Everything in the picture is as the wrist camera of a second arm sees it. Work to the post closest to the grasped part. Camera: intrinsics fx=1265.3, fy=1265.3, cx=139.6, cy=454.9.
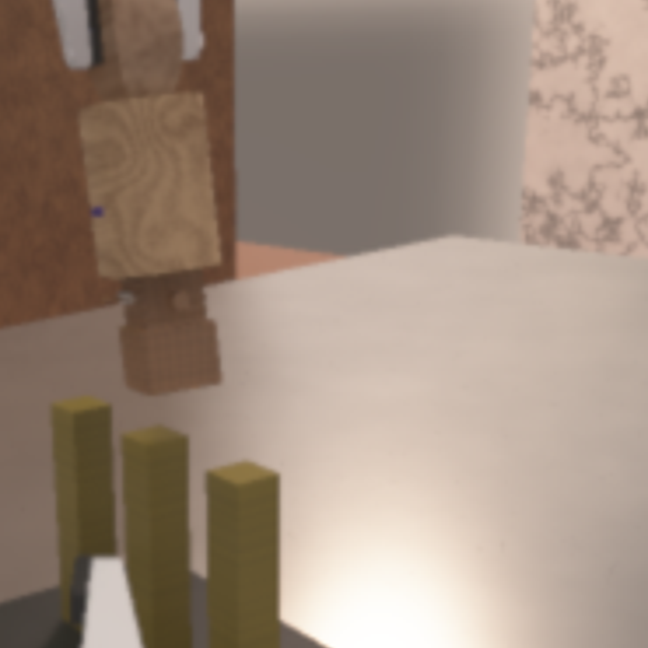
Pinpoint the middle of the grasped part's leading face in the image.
(173, 385)
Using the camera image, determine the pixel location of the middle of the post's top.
(154, 434)
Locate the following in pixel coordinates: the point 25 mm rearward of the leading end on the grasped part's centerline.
(157, 255)
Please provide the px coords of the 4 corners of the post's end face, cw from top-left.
(120, 433), (160, 424), (188, 435), (147, 445)
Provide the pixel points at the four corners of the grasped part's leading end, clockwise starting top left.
(124, 387), (196, 375), (224, 383), (148, 397)
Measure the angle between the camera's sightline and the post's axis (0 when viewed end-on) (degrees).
72
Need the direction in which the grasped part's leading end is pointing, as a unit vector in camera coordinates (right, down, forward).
[0.12, 0.97, 0.21]
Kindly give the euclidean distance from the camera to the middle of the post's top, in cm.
24.5 cm
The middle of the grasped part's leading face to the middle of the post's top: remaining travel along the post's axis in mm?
9.2 mm
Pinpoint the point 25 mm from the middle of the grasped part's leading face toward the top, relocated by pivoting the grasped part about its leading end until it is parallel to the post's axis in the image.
(170, 256)
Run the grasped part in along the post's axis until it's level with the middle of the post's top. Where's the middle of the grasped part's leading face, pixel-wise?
(174, 431)
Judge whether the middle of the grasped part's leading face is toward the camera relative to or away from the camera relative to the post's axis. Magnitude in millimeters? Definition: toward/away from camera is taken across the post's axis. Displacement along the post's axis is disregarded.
Can't tell exactly from this view: probably between 6.0 mm toward and 4.0 mm away. I'd look again from closer, or from another side.
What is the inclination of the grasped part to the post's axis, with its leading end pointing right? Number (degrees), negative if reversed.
5
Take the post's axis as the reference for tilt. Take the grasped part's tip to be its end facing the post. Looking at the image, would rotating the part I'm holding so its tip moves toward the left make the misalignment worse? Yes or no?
No
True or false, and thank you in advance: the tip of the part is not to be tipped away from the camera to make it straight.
False
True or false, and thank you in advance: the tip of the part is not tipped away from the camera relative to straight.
True
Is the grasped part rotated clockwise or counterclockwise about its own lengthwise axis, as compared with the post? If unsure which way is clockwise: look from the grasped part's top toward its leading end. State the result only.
Clockwise
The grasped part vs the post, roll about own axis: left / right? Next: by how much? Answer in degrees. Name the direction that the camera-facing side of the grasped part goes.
15° left
